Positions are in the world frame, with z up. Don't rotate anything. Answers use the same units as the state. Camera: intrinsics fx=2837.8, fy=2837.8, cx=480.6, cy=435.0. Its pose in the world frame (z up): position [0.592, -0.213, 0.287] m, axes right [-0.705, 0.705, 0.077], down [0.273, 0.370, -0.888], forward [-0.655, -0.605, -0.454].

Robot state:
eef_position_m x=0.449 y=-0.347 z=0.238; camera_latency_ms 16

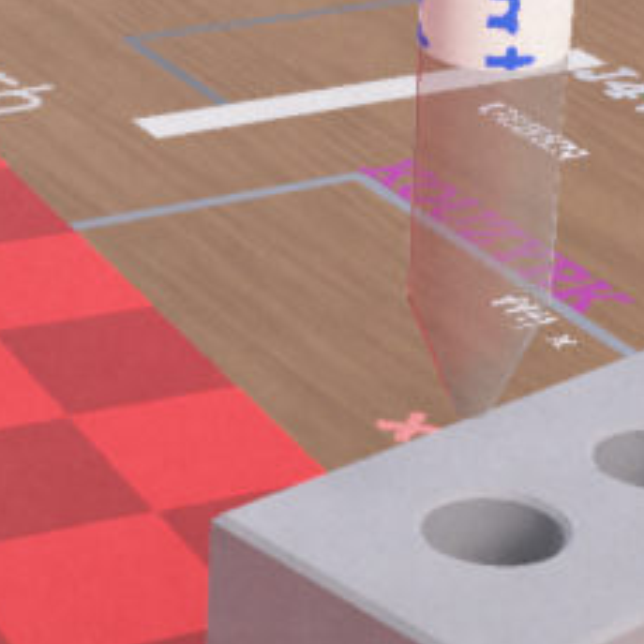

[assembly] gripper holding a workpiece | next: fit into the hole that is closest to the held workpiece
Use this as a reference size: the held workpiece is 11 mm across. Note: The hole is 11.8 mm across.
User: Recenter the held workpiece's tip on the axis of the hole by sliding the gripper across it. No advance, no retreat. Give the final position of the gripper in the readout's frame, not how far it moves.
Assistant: x=0.445 y=-0.348 z=0.238
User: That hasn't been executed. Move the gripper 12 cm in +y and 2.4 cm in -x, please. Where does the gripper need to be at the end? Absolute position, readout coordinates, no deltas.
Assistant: x=0.425 y=-0.227 z=0.238
